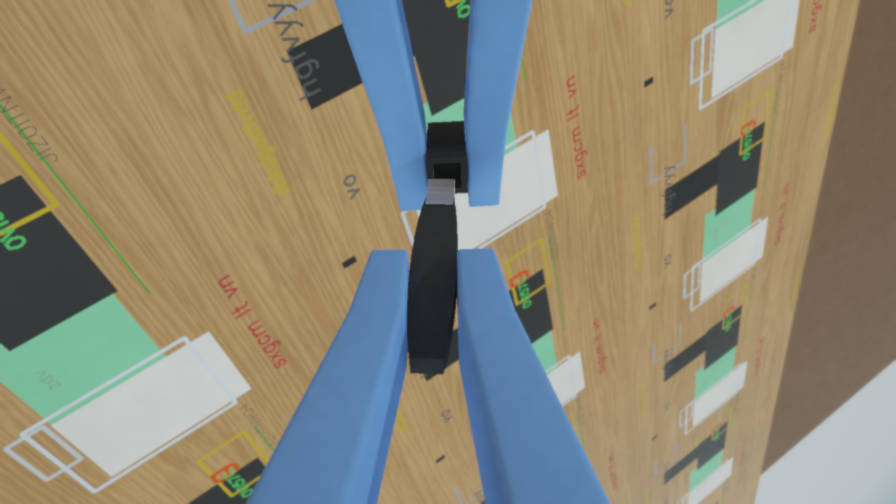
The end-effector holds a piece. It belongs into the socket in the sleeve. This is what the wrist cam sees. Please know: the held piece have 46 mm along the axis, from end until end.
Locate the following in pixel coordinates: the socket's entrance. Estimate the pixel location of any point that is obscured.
[447, 176]

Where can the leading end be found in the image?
[441, 188]

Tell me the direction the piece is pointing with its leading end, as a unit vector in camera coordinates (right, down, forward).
[0.05, -0.72, 0.69]

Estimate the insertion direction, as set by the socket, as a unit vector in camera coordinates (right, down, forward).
[-0.01, -0.52, 0.85]

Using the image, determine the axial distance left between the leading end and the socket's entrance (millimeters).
3

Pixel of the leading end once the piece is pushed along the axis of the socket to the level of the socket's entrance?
[441, 181]

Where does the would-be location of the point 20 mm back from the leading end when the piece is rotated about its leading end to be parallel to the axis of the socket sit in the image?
[441, 234]

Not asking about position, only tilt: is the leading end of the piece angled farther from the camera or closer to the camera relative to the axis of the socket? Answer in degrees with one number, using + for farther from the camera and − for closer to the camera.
-15

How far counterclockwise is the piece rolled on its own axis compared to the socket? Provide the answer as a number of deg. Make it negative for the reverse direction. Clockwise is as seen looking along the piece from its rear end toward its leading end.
-2

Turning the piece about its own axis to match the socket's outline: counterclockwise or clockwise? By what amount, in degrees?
2 degrees counterclockwise

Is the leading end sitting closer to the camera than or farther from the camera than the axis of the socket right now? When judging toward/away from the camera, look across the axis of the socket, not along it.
farther

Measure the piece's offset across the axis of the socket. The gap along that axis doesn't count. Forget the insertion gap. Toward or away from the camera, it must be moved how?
Toward the camera

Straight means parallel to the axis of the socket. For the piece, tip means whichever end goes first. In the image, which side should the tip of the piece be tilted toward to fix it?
Left

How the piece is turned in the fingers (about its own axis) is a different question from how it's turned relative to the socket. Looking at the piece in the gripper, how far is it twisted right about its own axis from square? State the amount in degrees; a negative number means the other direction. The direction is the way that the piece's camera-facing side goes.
0

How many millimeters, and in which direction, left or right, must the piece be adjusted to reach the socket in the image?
1 mm, right

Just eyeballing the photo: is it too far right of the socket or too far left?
It's too far left.
